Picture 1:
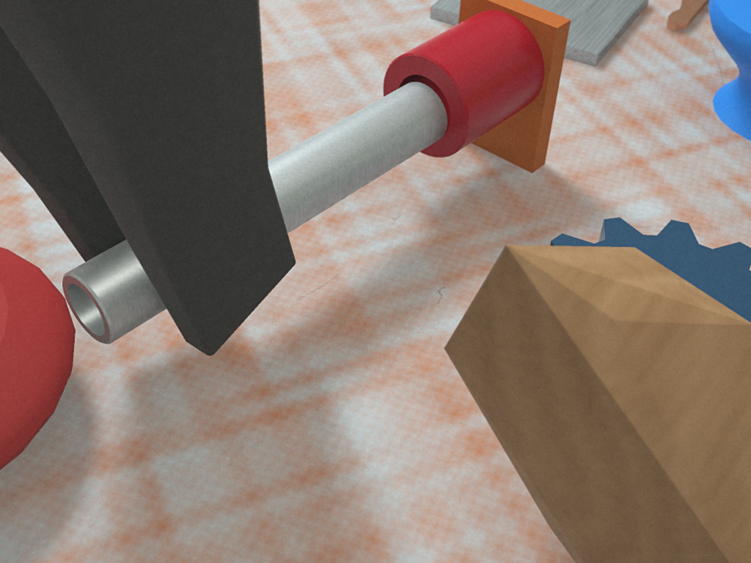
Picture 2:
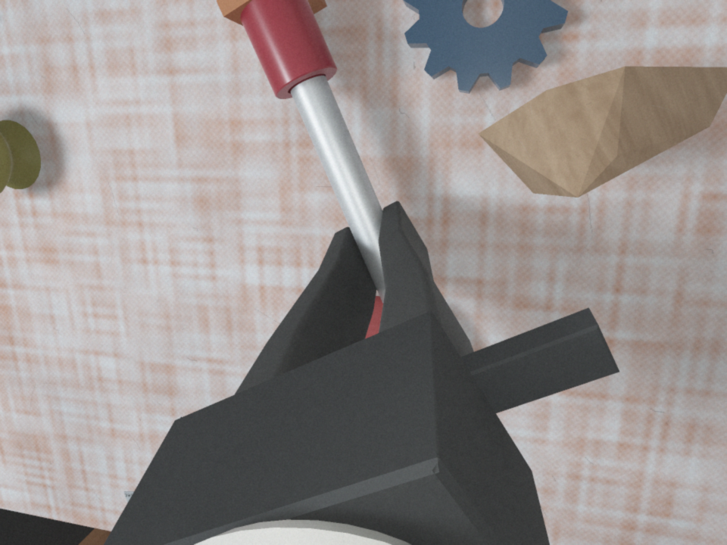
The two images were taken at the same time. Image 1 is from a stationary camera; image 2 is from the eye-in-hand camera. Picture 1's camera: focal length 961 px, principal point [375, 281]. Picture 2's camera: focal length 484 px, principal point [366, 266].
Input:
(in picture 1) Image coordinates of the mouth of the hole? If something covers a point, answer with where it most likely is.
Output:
[423, 107]
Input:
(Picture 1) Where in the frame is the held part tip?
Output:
[422, 112]
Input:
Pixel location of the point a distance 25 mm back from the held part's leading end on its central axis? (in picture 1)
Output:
[338, 161]
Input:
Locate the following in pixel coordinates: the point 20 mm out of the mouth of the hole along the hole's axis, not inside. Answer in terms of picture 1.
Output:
[357, 146]
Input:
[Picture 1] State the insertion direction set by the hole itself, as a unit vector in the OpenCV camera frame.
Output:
[0.67, -0.48, 0.57]
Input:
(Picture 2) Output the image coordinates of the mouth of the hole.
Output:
[306, 83]
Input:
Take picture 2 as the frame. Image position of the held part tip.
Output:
[308, 84]
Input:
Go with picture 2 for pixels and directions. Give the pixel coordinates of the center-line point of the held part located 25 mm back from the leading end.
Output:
[337, 153]
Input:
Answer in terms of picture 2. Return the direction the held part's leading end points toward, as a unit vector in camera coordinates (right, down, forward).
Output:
[-0.40, -0.91, -0.14]
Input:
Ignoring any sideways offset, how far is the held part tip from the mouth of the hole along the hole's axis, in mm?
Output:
0.2 mm
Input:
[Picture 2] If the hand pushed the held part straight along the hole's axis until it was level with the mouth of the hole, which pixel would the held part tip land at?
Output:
[308, 84]
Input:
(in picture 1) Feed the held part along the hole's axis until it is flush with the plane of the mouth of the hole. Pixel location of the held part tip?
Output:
[423, 111]
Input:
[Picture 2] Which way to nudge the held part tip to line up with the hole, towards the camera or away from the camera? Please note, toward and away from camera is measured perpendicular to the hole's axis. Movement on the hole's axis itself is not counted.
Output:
Towards
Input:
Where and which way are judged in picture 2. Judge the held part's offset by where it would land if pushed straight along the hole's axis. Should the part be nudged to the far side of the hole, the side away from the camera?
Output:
No
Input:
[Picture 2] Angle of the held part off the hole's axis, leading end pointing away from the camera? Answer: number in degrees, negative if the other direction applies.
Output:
0
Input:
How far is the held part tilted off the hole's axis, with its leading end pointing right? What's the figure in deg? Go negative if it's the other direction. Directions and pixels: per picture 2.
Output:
1
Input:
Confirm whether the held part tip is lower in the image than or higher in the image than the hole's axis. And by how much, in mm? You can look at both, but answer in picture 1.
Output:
0.8 mm lower
